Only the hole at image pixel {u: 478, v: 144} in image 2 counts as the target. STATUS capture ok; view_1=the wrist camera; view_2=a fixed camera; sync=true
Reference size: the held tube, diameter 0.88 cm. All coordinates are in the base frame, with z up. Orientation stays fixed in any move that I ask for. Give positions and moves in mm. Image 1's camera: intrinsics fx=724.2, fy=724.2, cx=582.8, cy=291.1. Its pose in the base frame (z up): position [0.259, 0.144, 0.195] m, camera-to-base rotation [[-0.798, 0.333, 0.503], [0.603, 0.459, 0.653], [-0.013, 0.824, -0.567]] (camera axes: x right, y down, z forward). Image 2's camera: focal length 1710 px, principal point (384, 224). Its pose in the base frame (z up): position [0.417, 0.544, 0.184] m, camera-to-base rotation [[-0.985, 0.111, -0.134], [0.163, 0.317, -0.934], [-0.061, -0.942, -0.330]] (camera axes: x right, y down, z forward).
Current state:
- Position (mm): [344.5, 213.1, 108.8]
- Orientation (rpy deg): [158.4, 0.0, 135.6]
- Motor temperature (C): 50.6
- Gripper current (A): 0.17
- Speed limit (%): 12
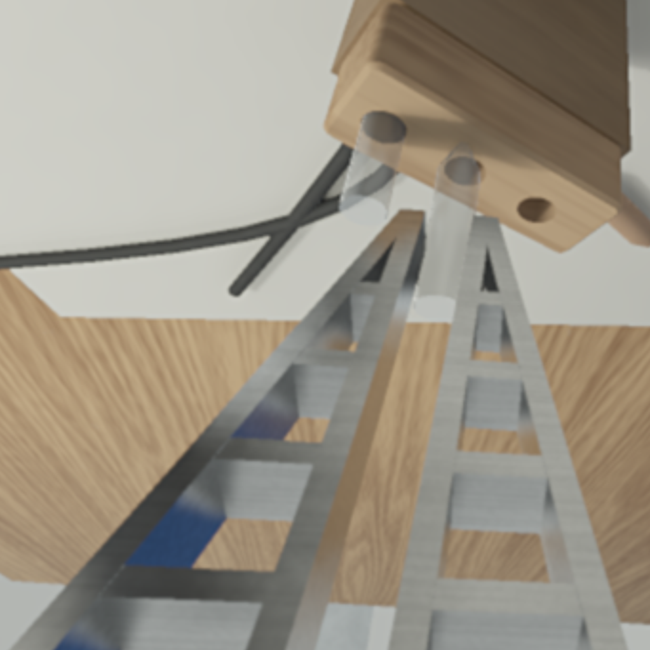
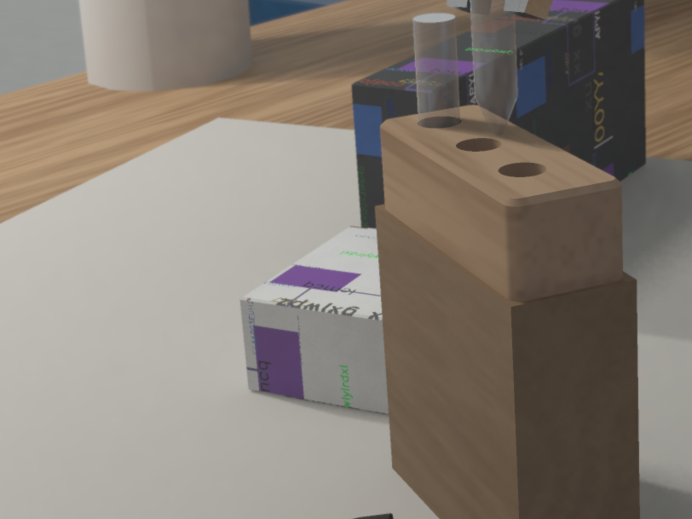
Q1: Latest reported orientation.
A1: [158.4, 0.0, 135.6]
